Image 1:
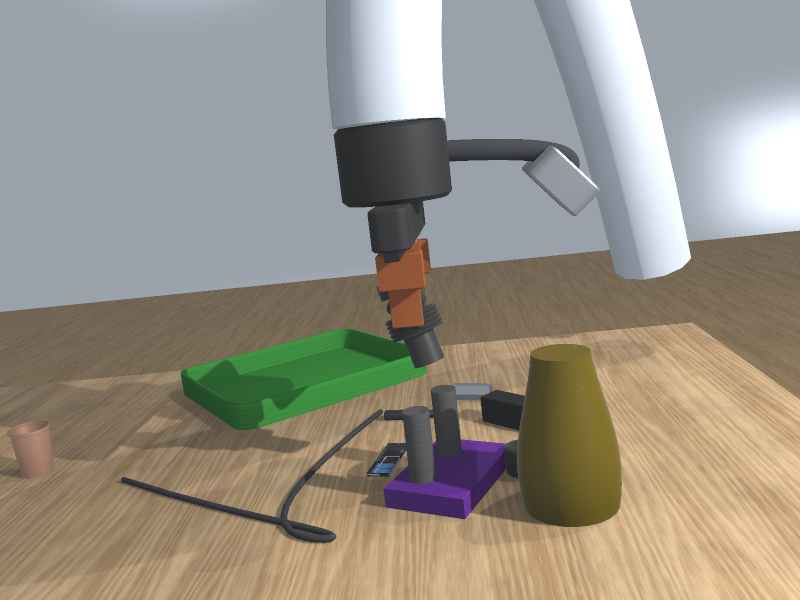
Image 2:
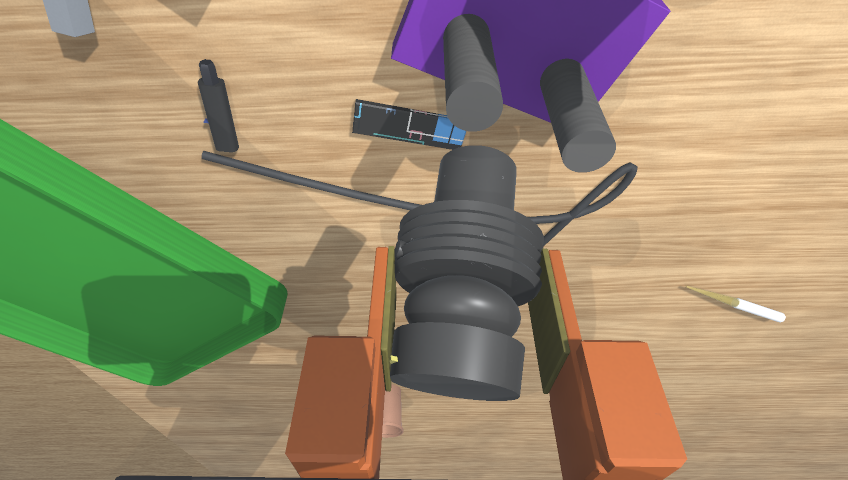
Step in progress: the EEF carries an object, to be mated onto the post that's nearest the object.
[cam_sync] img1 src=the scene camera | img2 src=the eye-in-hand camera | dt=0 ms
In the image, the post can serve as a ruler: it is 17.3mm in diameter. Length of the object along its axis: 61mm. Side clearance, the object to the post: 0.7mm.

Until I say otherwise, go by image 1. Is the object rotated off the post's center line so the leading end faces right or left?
right
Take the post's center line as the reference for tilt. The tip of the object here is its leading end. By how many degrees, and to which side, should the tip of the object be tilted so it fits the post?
15° to the left
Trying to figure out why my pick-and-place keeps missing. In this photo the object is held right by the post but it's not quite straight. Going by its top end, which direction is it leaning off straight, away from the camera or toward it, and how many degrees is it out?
Away from the camera, 9°
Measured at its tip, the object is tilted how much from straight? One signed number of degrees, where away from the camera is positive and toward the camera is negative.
-9°
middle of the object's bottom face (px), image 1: (429, 362)
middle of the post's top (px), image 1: (443, 388)
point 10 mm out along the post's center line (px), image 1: (441, 375)
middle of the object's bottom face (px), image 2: (477, 168)
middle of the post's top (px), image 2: (474, 107)
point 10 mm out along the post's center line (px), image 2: (476, 127)
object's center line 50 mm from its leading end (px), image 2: (458, 339)
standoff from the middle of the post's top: 19.8 mm
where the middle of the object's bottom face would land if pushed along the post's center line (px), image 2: (473, 128)
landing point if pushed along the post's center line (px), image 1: (432, 389)
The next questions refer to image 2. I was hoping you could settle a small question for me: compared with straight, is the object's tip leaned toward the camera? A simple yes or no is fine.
Yes
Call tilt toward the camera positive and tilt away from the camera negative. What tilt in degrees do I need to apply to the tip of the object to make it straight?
-14°
